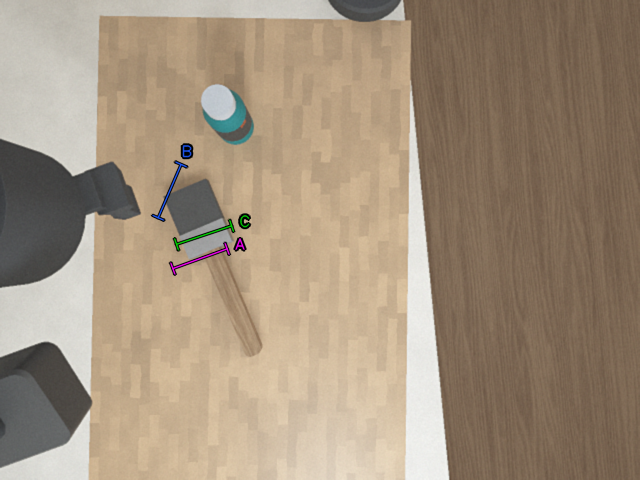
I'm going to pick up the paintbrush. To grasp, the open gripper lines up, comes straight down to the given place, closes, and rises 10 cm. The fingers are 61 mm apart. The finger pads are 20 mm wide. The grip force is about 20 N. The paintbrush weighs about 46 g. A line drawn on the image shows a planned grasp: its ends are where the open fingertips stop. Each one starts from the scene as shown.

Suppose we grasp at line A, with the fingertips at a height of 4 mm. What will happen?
A finger hits the paintbrush on the way in.

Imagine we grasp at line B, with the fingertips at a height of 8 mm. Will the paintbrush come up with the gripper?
No
